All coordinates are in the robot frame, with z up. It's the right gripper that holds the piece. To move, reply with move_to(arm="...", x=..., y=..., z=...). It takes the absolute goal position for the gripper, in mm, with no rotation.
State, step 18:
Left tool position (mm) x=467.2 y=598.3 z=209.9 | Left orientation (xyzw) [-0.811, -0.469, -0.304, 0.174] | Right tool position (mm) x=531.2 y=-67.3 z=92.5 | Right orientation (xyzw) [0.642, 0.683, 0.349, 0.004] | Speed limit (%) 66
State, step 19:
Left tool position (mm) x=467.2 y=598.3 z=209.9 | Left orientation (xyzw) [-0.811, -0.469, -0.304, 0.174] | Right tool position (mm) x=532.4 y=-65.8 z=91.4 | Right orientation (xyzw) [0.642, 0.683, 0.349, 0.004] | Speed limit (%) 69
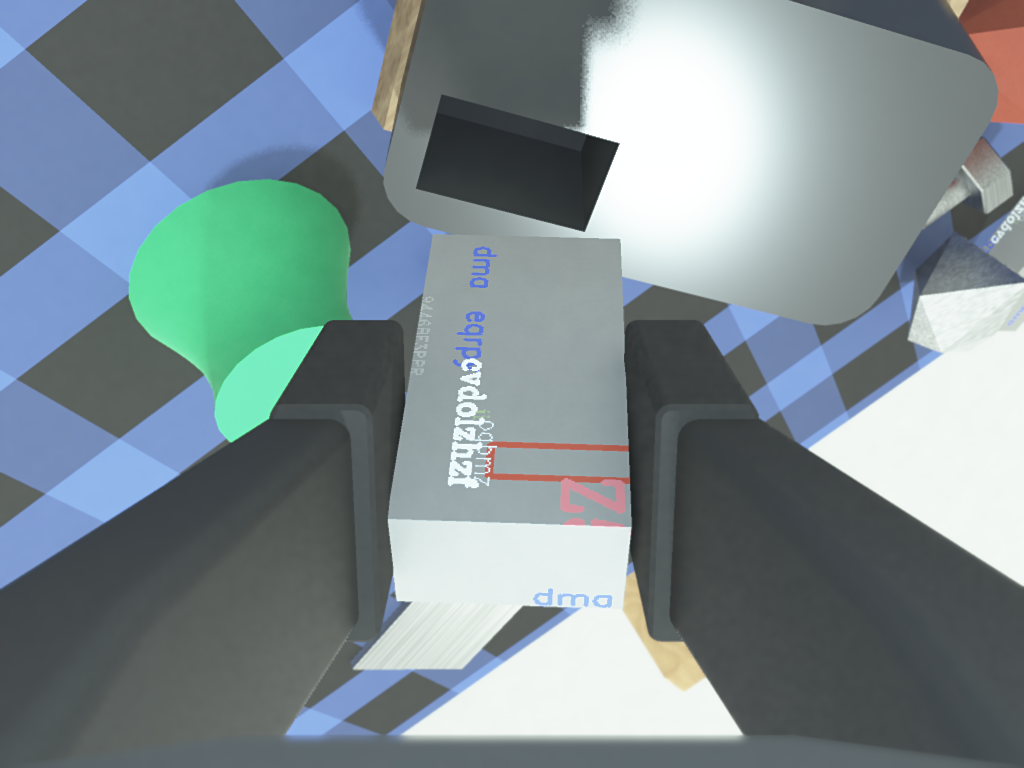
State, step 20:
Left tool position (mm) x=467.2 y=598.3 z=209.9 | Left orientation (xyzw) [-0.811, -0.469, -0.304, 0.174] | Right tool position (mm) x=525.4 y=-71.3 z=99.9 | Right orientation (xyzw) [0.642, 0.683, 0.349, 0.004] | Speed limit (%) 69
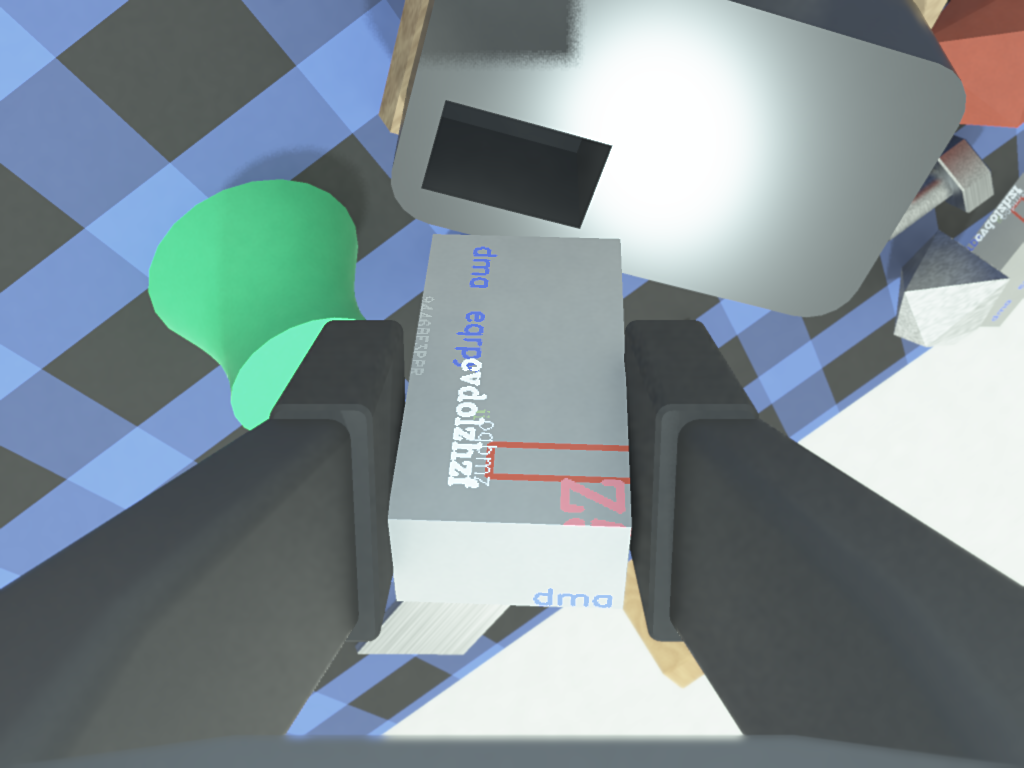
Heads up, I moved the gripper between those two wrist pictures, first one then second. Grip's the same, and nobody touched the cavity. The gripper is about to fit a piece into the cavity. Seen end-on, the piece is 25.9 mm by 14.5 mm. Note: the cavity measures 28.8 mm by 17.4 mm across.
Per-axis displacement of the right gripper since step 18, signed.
x=-5.8 y=-4.0 z=7.4

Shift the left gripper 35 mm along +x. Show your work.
Now at x=467.2 y=598.3 z=209.9
Move by x=35.0 y=0.0 z=0.0
x: 467.2 + 35.0 = 502.2
y: 598.3 + 0.0 = 598.3
z: 209.9 + 0.0 = 209.9
Final answer: move_to(arm="left", x=502.2, y=598.3, z=209.9)
